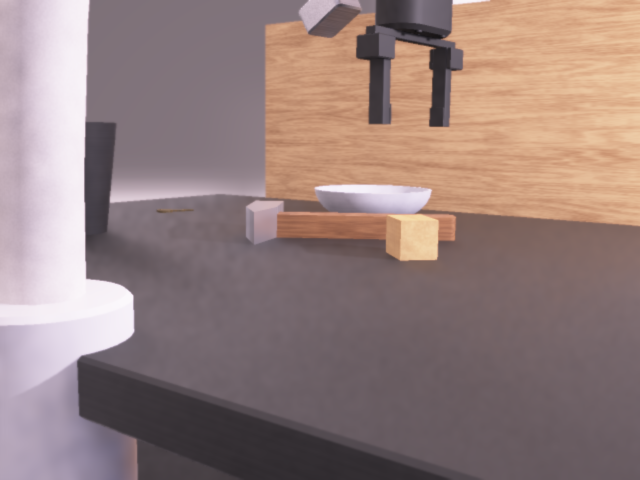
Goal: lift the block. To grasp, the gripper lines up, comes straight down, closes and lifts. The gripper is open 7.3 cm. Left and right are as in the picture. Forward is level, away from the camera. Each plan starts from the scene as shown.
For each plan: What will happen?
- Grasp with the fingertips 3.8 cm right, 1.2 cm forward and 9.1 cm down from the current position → The fingers miss it, and close on air.
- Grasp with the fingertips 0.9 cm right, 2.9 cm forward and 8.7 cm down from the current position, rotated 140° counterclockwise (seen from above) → It's held firmly, and lifts cleanly.
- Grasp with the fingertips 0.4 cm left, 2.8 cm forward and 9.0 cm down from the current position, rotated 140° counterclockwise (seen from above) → It's held firmly, and lifts cleanly.
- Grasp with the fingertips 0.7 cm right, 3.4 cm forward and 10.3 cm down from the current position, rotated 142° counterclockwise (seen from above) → It's held firmly, and lifts cleanly.
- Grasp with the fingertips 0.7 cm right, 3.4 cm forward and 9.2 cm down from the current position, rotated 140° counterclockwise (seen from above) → It's held firmly, and lifts cleanly.
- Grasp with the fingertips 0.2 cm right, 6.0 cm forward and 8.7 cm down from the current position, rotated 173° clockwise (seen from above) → It slips out as the fingers close.
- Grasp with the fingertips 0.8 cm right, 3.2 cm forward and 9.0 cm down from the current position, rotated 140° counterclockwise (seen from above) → It's held firmly, and lifts cleanly.
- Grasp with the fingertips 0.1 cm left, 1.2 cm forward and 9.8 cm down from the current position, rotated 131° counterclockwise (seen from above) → It's held firmly, and lifts cleanly.
